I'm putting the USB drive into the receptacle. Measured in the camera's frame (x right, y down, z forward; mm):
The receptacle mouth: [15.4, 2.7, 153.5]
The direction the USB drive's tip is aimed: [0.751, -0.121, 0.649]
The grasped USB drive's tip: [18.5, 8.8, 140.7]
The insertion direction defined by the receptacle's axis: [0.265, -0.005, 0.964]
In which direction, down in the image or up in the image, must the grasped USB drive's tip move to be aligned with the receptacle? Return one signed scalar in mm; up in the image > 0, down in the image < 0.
6.1
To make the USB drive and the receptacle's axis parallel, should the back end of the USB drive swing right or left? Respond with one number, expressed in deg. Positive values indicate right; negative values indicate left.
33
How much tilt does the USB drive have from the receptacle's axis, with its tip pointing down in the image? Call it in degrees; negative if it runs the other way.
-7
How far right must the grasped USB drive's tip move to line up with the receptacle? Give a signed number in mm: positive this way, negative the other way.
-6.4
